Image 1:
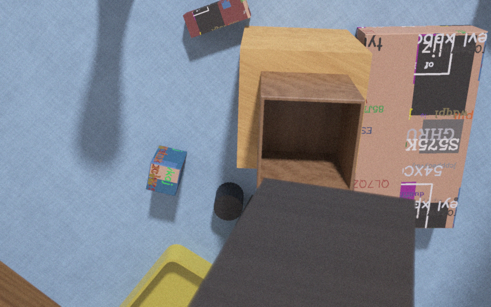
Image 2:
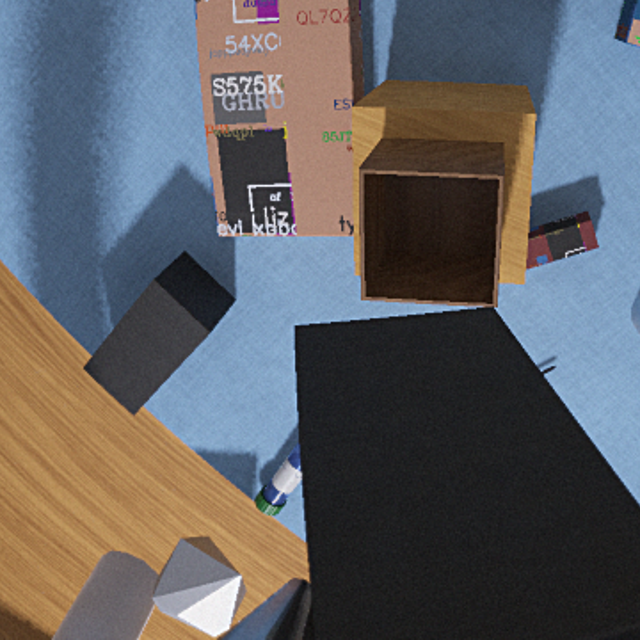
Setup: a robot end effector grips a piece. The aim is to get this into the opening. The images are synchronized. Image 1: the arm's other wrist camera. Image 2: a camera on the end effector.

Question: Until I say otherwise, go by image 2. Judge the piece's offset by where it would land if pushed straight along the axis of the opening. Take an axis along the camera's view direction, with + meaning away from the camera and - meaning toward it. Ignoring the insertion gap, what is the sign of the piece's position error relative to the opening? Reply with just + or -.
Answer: +
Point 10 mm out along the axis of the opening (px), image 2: [426, 252]
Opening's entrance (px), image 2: [429, 240]
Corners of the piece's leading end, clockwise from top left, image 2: [293, 324], [492, 305], [491, 465], [315, 488]
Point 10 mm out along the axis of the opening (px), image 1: [310, 155]
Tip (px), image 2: [399, 402]
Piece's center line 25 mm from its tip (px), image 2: [423, 475]
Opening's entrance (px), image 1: [308, 146]

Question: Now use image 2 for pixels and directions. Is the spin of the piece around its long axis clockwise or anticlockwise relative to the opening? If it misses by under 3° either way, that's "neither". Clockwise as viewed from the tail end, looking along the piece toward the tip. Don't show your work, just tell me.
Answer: neither
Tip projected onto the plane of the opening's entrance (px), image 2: [434, 252]

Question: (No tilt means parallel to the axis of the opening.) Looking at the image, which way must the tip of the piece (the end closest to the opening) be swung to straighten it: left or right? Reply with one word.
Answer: right

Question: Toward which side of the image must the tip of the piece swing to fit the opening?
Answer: Right

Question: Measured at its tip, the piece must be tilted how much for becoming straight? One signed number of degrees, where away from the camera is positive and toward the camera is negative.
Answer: -7°

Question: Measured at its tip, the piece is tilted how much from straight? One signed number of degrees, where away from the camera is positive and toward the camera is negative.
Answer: +7°
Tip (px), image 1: [331, 248]
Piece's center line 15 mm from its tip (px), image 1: [322, 284]
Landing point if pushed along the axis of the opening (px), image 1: [305, 137]
